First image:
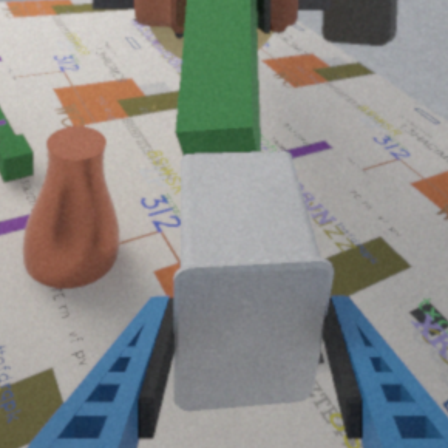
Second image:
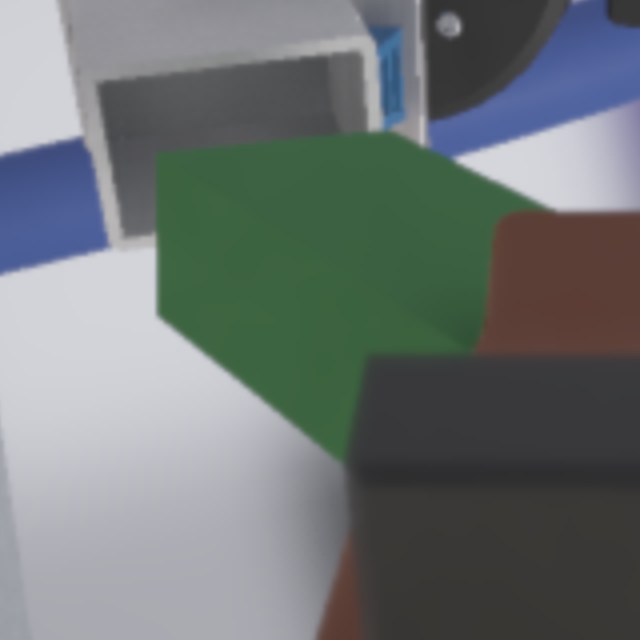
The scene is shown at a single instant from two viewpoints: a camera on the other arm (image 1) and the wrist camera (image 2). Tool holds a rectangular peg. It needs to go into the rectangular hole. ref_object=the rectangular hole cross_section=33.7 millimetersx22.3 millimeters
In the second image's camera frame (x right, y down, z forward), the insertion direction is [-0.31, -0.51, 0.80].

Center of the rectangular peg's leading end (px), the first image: (221, 161)
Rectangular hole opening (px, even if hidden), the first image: (233, 214)
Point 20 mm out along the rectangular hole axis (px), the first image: (227, 162)
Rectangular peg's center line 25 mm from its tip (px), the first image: (223, 89)
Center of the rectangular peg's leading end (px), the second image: (276, 219)
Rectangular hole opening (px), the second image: (241, 145)
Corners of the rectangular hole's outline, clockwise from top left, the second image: (94, 82), (362, 49), (374, 201), (123, 239)
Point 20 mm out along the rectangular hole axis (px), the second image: (264, 213)
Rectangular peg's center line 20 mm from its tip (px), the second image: (363, 273)
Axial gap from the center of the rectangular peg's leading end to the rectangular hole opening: 19 mm
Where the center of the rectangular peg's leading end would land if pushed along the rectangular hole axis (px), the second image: (254, 155)
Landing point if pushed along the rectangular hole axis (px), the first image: (227, 210)
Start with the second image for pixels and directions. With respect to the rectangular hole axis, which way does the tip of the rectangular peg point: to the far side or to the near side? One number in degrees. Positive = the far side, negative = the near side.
+1
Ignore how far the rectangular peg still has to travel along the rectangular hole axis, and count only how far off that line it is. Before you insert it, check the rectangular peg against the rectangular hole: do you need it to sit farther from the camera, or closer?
Closer
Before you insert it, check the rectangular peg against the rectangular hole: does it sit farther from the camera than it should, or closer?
Farther
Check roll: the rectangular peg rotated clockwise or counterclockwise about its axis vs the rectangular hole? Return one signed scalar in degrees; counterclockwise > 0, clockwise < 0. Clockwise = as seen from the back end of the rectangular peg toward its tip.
-10
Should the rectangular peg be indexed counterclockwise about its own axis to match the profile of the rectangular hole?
Yes
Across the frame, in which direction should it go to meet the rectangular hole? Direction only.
left
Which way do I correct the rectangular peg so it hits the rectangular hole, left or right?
left
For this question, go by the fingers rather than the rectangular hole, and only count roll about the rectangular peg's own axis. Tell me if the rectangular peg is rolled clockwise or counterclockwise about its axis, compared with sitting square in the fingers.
Clockwise
